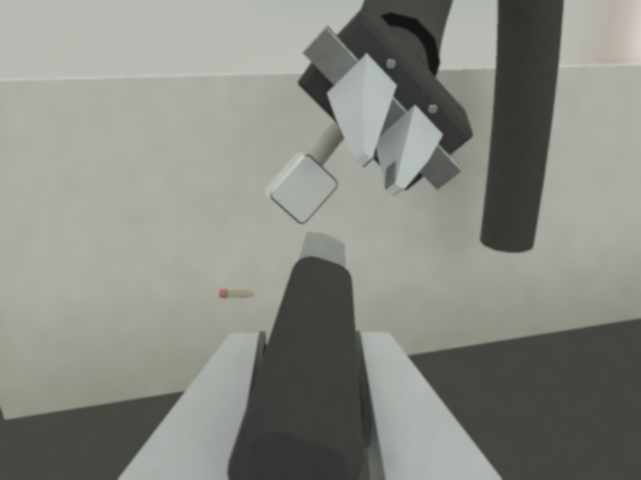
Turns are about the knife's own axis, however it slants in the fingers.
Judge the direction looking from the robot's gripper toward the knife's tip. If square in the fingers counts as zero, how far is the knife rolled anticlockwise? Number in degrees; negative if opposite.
-18
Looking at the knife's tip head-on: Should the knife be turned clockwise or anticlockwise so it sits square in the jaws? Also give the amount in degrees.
18 deg clockwise
